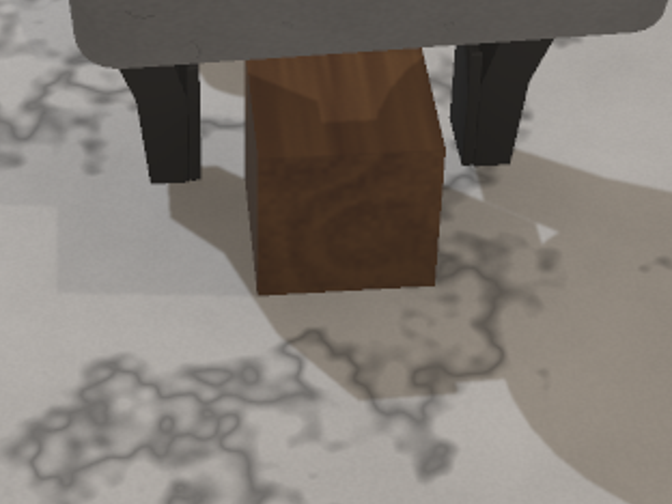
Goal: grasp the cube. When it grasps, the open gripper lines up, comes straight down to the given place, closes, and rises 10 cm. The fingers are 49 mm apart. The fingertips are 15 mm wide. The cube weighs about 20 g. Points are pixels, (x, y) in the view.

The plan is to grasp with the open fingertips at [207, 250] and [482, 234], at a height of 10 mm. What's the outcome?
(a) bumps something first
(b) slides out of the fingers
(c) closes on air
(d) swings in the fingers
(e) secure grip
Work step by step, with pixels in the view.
Way in: clear.
The fingers overlap it by 22 mm from their tips.
Width at the pads: 31 mm
Once gripped, the pads press on it head-on.
Weight: about 20 g
Center of mass: [339, 165], 14 mm horizontally from the middle of where it's gripped
The pads can hold that.
Answer: e
